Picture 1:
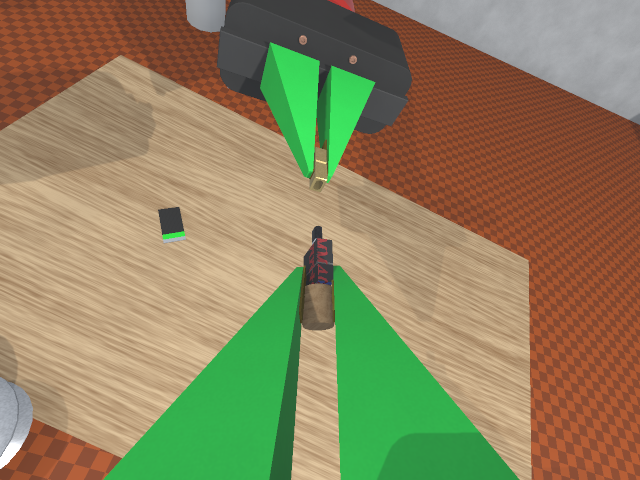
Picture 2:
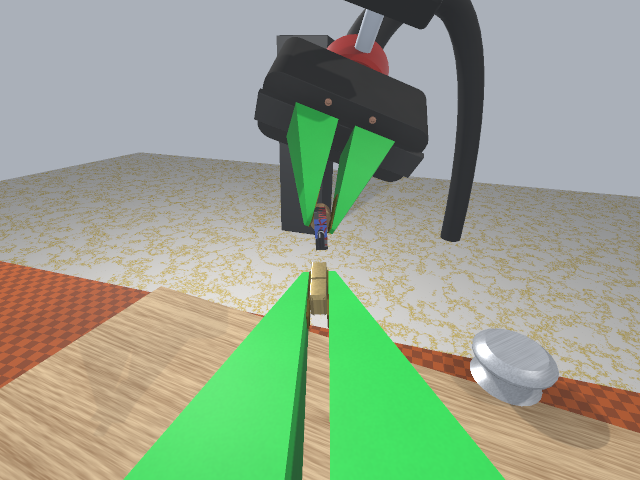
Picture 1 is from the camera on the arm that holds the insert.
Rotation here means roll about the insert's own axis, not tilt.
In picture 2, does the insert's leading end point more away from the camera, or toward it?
toward

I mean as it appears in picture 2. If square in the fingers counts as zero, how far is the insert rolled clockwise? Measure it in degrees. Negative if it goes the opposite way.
-23
